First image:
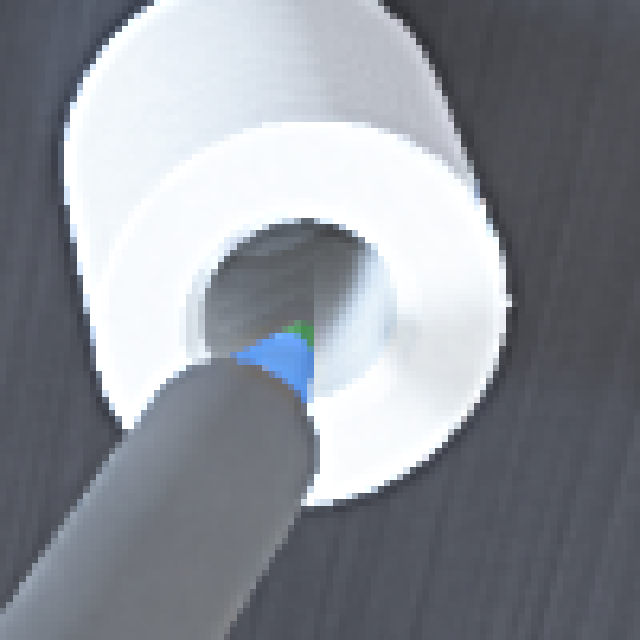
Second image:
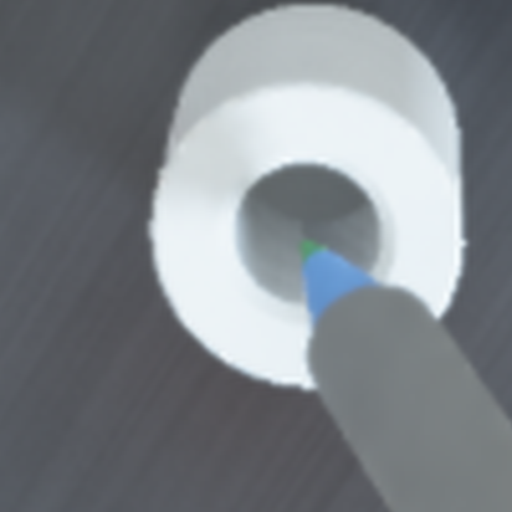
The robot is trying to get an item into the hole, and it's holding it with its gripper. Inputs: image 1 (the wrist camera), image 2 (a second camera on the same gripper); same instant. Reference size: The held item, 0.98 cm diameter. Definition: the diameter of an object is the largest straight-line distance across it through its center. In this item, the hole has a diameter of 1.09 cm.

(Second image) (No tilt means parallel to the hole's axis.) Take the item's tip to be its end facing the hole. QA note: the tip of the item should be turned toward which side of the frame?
Right
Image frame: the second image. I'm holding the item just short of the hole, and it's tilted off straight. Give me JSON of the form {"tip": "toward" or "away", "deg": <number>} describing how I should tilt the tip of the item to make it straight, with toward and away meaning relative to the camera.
{"tip": "away", "deg": 7}
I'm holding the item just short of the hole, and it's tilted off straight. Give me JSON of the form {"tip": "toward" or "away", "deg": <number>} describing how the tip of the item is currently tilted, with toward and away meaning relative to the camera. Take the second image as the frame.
{"tip": "toward", "deg": 7}
